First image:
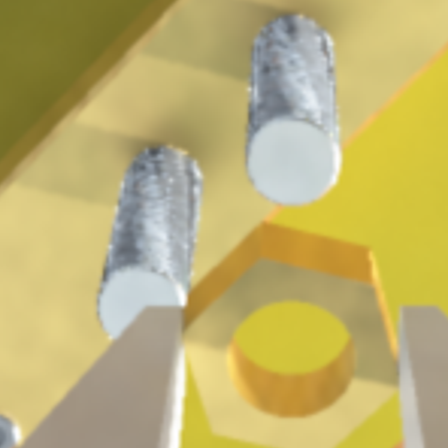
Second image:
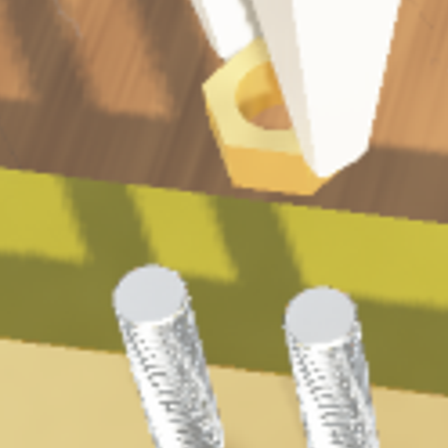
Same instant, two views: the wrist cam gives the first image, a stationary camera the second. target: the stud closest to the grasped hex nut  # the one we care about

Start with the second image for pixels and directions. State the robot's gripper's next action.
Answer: It's lined up and straight, so slide it straight on.
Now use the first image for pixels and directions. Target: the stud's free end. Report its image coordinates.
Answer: (292, 162)
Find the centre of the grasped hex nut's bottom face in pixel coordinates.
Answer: (291, 318)
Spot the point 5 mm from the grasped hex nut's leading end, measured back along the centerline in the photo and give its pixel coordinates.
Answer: (291, 343)
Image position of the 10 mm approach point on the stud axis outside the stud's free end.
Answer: (292, 196)
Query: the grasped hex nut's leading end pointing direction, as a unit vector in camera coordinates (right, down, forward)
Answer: [0.03, -0.45, 0.89]
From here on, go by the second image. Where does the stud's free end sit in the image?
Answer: (320, 316)
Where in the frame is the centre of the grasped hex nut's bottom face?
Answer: (287, 138)
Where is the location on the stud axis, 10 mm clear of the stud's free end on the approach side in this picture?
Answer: (312, 274)
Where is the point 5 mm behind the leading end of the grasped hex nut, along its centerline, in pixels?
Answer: (283, 112)
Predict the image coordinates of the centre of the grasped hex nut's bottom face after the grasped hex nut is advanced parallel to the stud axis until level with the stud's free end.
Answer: (319, 316)
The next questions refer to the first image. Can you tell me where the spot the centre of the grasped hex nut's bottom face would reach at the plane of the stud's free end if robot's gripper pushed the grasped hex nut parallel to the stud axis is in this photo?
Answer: (292, 163)
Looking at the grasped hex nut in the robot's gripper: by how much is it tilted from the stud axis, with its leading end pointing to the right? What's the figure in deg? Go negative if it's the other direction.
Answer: 0
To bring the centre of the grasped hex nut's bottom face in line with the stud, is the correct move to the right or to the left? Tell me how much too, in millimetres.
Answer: 0.0 mm
